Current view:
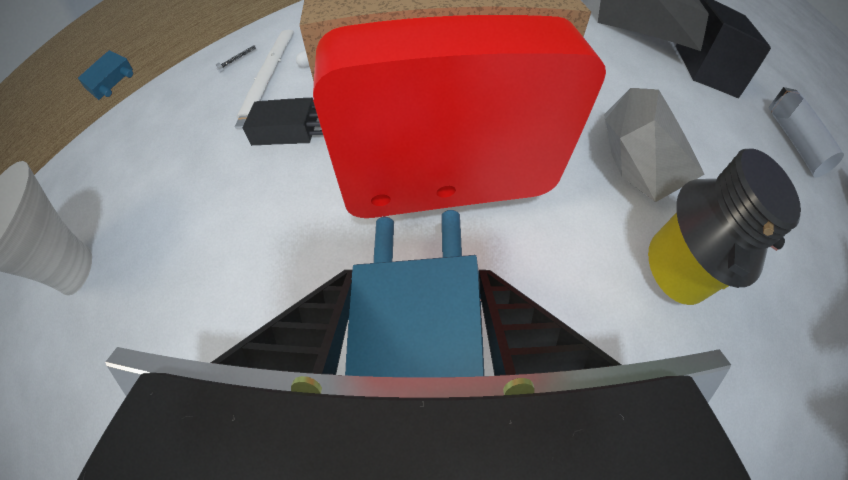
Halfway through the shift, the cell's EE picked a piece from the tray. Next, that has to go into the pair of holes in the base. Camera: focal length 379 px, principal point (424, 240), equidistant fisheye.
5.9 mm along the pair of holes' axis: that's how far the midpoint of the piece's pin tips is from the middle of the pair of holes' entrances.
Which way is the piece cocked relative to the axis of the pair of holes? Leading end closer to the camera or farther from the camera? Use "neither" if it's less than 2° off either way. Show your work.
If it were straight, the piece would be seen about 59° from end-on
It's seen about 58° from end-on
Its tail end leans 59 - 58 = 1° closer to the camera, so its leading end points farther from the camera
=> neither
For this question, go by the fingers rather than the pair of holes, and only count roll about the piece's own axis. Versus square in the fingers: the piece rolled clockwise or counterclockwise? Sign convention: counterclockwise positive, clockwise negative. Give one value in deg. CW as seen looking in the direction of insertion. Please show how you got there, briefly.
Across its leading end, its midline runs from (376, 221) to (459, 212)
Square in the fingers, that would run from (375, 217) to (459, 217)
So it's rolled about 11° counterclockwise
=> 11
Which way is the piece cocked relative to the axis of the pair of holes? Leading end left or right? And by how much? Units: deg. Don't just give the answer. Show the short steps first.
Leading end at (417, 217)
30 mm back along its center line: (416, 318)
If it were straight, that would be at (435, 317)
The difference has a component of 18.8 px left
At about 3.96 px/mm, that's 18.8 / 3.96 = 4.7 mm
Its tail end leans asin(4.7 / 30) = 9° that way, so its leading end points right
=> 9° right
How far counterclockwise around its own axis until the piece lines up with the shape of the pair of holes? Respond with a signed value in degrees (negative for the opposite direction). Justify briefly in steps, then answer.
Across its leading end, its midline runs from (376, 221) to (459, 212)
Matched to the pair of holes, that would run from (375, 217) to (459, 217)
So it's rolled about 11° counterclockwise
=> -11
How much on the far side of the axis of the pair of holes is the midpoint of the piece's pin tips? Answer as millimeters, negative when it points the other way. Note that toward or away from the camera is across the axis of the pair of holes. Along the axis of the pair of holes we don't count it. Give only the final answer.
2.3
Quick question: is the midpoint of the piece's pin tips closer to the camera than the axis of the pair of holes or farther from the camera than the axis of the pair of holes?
farther
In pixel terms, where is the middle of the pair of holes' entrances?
(413, 195)
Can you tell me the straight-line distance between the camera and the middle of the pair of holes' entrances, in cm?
11.0 cm
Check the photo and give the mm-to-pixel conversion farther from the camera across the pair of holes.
2.0
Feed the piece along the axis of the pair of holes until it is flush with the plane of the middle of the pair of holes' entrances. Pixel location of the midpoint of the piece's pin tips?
(414, 200)
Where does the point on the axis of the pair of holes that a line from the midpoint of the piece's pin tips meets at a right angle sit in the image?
(416, 212)
